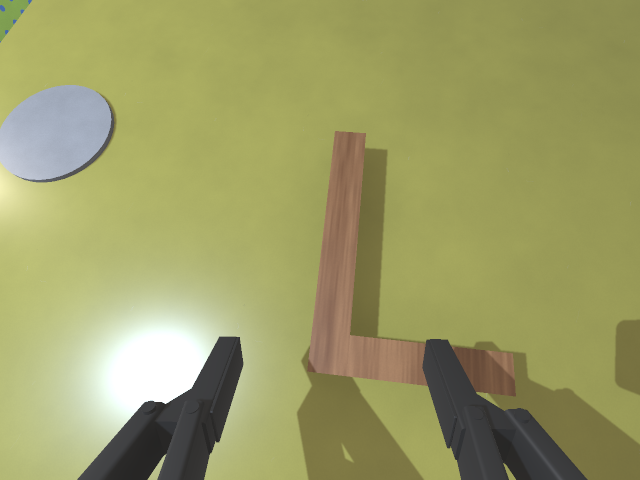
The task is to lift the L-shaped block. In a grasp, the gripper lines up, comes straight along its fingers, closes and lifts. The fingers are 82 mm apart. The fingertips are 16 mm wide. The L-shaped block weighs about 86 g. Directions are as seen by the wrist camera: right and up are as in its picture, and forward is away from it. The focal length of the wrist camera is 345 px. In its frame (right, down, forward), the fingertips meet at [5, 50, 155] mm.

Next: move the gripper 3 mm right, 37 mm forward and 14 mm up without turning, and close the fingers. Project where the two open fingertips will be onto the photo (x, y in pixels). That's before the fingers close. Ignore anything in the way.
[262, 304] and [410, 305]

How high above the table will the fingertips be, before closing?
29 mm

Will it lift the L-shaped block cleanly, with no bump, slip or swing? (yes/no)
yes

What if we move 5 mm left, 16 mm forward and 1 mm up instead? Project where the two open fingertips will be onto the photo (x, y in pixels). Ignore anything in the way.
[239, 337] and [403, 339]

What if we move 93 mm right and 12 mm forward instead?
[438, 342] and [610, 345]
